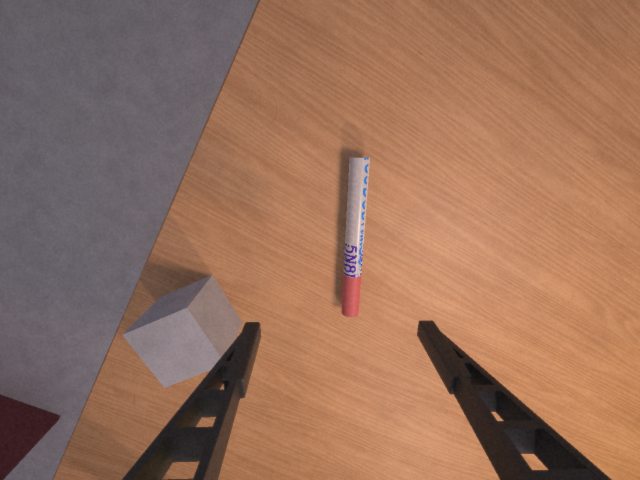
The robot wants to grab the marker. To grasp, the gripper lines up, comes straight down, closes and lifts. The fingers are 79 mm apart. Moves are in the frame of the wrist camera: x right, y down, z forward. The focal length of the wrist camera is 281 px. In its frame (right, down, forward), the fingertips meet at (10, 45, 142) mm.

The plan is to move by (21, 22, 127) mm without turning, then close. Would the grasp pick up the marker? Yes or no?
Yes

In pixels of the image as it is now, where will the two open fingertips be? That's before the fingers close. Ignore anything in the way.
(310, 309) and (393, 309)

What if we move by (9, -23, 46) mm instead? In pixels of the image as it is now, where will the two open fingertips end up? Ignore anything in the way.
(288, 273) and (406, 272)

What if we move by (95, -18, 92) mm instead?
(398, 271) and (492, 271)
